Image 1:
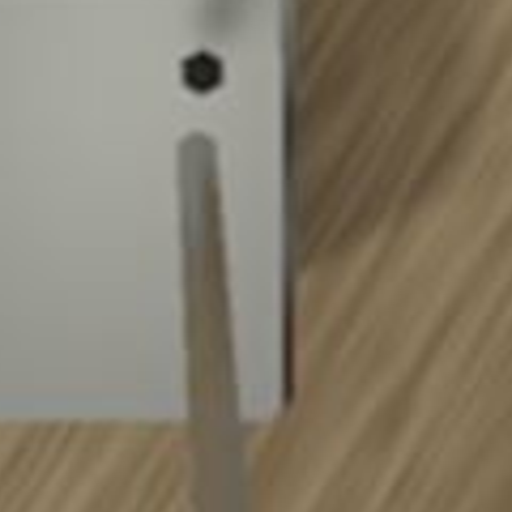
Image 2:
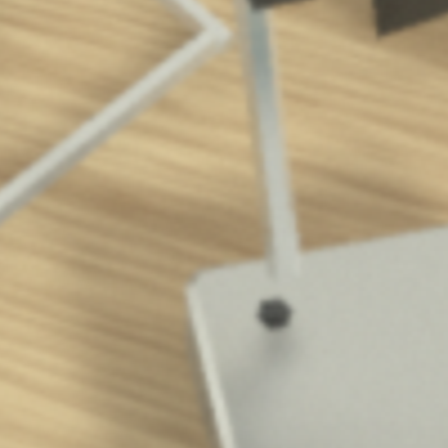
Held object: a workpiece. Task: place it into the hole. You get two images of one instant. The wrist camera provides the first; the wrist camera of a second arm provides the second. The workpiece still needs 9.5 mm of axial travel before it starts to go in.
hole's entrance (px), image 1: (202, 72)
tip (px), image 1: (196, 150)
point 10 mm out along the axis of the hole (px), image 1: (191, 143)
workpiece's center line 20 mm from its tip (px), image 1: (206, 312)
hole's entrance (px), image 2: (274, 314)
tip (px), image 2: (284, 272)
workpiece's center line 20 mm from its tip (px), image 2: (272, 170)
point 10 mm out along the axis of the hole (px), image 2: (276, 275)
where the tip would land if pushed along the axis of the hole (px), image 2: (281, 309)
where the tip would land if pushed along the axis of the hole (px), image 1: (206, 83)
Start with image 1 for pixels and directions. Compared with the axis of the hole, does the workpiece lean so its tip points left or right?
left
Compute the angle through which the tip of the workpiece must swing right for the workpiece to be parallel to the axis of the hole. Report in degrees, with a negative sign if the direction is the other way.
7
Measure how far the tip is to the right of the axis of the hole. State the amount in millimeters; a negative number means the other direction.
1
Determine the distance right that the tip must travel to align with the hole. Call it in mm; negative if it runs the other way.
-1
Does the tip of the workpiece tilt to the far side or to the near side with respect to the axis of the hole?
far side
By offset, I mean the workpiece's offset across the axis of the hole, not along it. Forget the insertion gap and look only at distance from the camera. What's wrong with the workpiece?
Too far from the camera.
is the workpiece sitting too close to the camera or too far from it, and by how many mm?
too far from the camera, 1 mm
